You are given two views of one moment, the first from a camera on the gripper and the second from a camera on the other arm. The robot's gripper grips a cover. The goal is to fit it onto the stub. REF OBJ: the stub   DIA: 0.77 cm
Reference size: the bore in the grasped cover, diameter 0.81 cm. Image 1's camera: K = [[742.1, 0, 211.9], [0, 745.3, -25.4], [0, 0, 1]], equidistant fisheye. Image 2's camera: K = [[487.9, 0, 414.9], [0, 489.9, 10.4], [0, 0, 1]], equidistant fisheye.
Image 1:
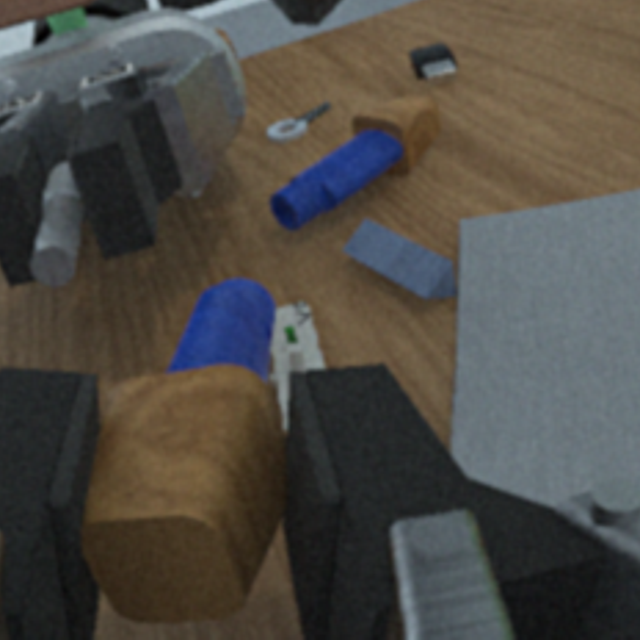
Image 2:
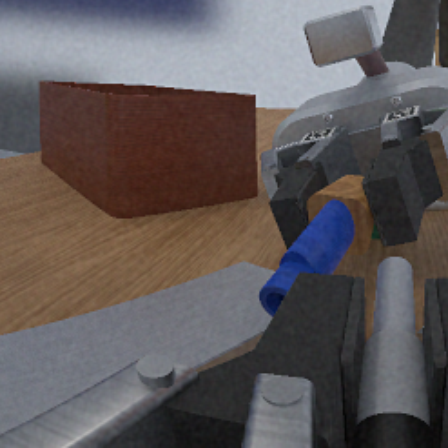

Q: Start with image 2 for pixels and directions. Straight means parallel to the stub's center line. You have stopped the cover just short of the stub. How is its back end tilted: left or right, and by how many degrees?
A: Right, 11°
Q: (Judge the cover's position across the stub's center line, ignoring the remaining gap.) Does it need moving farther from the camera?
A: No.
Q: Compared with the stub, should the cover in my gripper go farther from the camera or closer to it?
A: It should go closer to the camera.
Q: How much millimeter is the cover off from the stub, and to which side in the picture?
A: 24 mm to the left
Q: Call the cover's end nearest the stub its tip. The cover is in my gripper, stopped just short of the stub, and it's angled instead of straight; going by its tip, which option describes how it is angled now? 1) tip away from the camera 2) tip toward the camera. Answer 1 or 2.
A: 1
